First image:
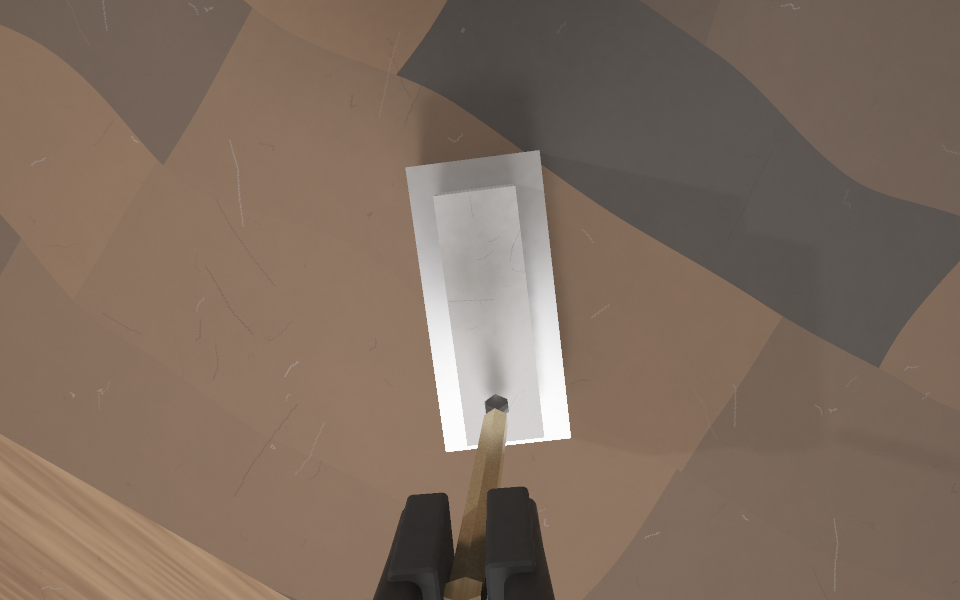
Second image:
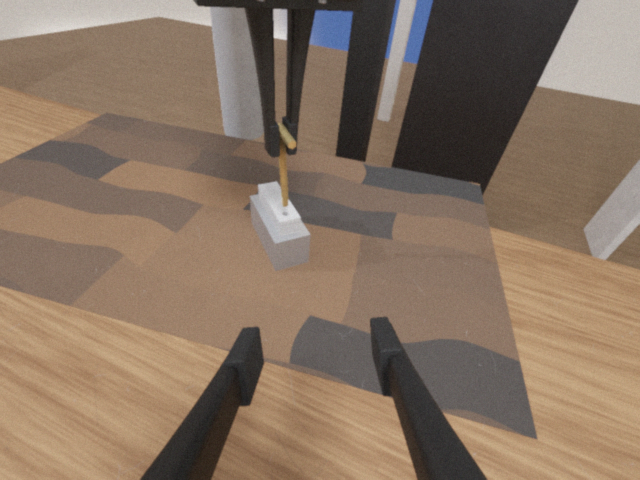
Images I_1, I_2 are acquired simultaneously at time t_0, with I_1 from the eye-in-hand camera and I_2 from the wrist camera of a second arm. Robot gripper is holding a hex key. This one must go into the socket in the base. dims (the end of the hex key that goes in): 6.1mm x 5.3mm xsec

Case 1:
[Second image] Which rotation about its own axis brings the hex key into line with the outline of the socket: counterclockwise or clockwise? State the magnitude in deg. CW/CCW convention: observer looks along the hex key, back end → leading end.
2 degrees counterclockwise
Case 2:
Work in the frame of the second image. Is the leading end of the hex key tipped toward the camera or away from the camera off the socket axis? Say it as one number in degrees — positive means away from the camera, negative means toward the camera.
3
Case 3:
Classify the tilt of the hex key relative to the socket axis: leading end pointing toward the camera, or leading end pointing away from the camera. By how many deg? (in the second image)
3 degrees away
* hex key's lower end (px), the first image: (496,420)
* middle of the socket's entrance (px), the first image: (496,406)
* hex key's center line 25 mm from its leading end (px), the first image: (488,466)
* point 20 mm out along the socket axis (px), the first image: (496,436)
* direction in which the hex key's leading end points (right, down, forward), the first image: [0.08, -0.23, 0.97]
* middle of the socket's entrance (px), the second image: (285,213)
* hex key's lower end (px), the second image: (285,205)
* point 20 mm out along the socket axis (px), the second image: (285,195)
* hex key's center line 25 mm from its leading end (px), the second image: (283,181)
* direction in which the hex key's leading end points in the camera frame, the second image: [-0.03, 0.71, 0.71]
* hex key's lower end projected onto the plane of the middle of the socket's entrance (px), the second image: (285,213)
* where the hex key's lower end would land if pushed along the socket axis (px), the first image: (496,406)
